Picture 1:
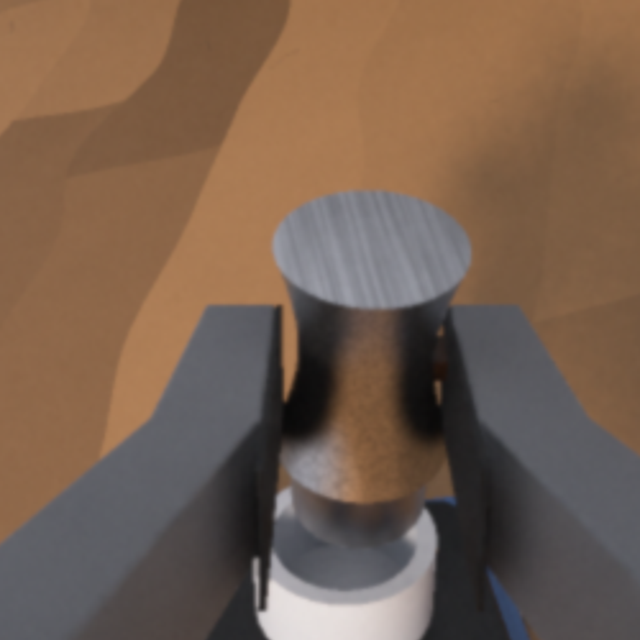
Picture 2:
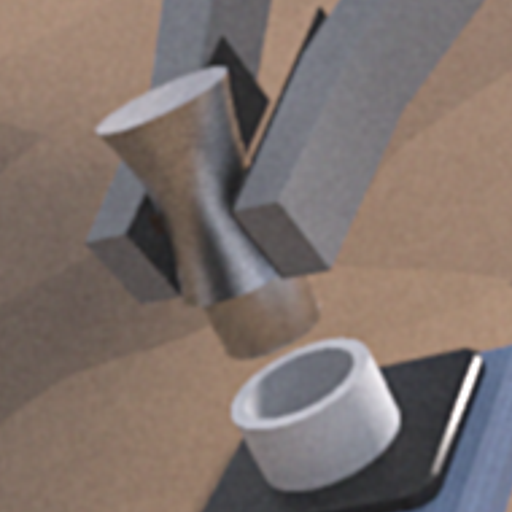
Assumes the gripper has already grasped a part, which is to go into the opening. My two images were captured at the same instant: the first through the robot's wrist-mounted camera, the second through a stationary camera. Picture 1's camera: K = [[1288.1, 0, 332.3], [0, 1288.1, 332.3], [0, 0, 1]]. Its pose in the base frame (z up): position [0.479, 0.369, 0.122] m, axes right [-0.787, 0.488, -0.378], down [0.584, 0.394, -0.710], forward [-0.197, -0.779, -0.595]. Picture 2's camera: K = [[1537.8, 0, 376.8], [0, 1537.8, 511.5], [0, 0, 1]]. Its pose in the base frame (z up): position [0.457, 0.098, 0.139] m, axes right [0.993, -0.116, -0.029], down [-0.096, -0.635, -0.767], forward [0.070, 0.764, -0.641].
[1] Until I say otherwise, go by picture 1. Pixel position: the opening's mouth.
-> [344, 536]
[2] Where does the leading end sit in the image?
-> [357, 500]
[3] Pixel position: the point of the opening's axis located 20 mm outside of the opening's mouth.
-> [345, 395]
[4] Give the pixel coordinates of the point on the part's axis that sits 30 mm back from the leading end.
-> [370, 277]
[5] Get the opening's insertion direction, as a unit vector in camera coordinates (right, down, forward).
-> [0.00, 0.81, 0.59]
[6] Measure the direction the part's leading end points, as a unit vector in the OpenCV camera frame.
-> [-0.03, 0.76, 0.65]
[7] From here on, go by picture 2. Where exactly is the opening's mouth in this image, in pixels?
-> [299, 382]
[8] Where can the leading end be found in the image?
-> [274, 333]
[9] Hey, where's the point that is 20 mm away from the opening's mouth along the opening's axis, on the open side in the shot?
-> [233, 255]
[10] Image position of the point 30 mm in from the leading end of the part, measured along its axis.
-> [173, 126]
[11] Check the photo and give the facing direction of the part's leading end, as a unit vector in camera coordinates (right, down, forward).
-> [0.39, 0.81, 0.45]
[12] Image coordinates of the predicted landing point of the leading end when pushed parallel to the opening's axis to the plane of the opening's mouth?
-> [296, 376]
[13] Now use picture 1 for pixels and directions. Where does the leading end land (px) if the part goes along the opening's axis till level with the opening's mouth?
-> [357, 547]
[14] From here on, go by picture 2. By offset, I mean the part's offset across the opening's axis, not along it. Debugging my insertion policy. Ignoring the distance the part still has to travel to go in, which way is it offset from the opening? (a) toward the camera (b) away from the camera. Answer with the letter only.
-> b
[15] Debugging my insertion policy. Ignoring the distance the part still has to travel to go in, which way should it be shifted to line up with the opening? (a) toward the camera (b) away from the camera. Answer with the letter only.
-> a
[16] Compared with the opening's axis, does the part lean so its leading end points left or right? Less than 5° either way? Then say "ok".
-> ok
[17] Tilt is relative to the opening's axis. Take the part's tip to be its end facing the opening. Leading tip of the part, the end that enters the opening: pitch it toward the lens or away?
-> Away
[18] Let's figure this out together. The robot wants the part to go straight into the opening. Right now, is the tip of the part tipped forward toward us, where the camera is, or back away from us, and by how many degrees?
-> Forward toward us, 4 degrees.
